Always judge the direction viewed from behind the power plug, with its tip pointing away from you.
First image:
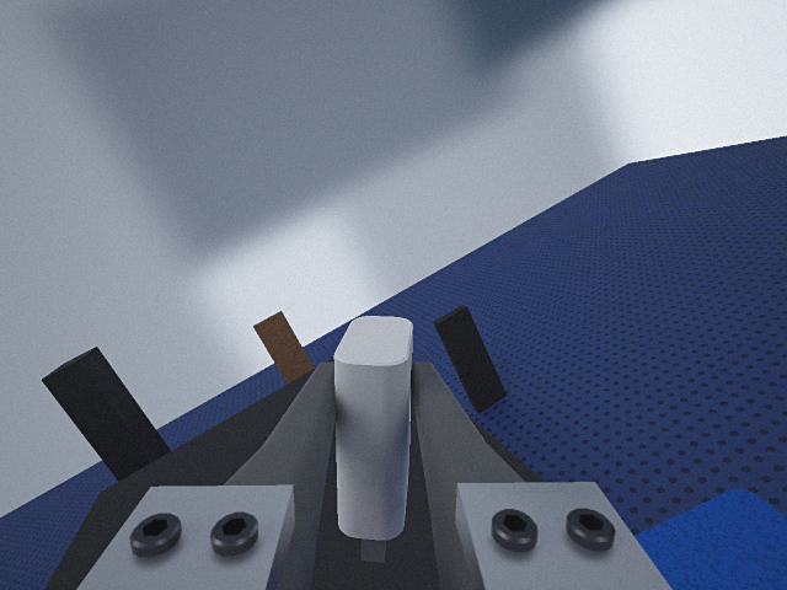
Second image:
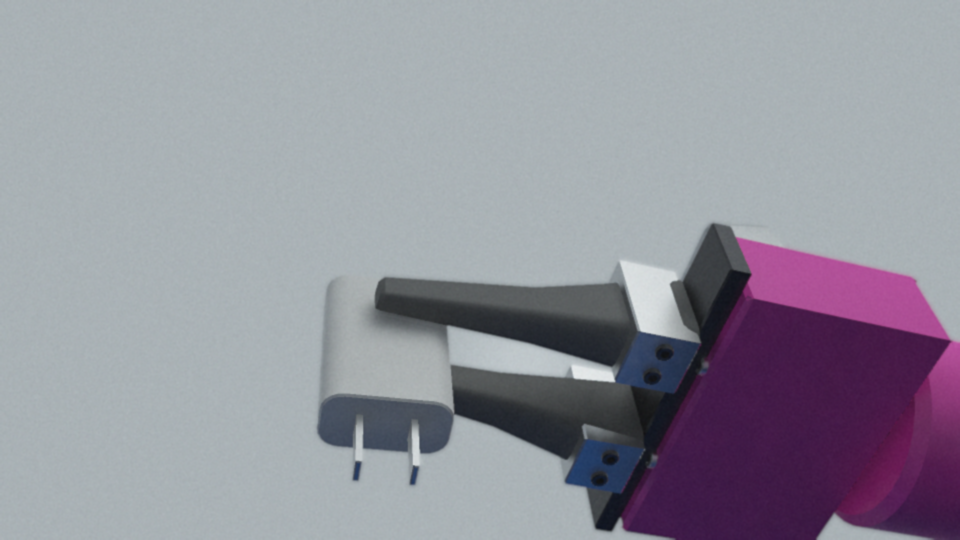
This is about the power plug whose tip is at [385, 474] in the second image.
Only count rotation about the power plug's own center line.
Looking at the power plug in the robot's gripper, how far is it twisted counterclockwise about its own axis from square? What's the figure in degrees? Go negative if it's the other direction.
-7
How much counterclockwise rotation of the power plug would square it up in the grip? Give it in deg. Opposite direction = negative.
+7
